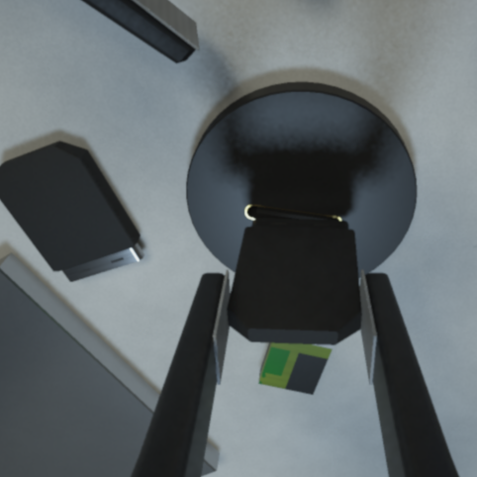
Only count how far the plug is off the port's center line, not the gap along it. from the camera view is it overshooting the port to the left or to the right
to the right
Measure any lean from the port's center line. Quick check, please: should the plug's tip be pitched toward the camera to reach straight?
No
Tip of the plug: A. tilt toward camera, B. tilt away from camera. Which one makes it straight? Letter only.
B
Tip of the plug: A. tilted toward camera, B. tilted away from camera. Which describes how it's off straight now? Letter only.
A
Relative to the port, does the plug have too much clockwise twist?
No.
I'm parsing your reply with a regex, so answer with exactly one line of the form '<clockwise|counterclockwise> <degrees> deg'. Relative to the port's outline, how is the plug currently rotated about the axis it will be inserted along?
counterclockwise 8.8 deg
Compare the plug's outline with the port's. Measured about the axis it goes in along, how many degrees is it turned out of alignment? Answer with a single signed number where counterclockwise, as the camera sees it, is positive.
+8.8 degrees
